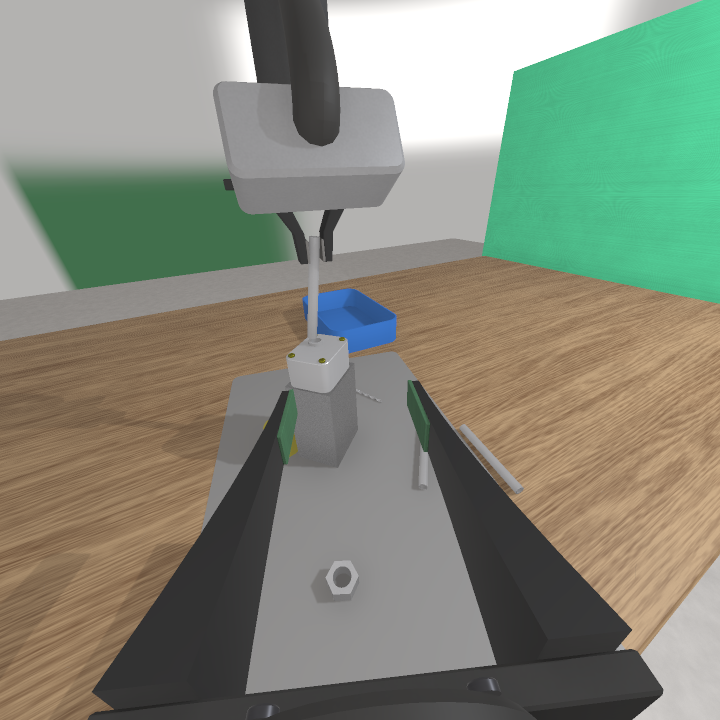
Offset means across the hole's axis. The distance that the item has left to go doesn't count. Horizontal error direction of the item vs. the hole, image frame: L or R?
L
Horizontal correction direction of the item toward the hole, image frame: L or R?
R
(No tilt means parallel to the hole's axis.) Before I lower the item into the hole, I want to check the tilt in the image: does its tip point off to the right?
No
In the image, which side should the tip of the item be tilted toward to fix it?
Right
